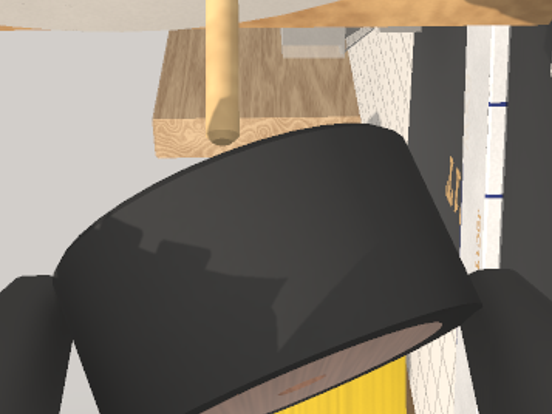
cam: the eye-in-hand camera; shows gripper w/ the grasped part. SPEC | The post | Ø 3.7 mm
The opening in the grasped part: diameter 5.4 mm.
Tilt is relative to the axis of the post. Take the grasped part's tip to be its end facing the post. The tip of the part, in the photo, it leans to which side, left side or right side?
left
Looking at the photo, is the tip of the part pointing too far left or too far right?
It's pointing too far left.
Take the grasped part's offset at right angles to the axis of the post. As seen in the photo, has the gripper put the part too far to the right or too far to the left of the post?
It has put it too far to the right.
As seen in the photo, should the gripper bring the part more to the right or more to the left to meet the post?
It should bring it more to the left.
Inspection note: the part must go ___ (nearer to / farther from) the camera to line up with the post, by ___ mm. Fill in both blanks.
Farther from, 1 mm
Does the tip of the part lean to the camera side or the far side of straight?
It leans to the far side, by 1.5°.
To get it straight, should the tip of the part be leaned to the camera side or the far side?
Lean it 1.5° to the camera side.
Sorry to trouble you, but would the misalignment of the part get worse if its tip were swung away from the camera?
Yes
